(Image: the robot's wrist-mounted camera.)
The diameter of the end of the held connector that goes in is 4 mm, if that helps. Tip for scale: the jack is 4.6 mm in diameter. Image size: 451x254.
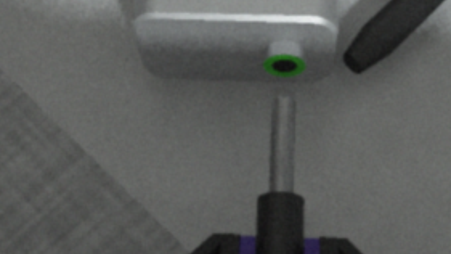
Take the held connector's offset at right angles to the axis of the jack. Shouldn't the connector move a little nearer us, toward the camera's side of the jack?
No
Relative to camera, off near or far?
Near
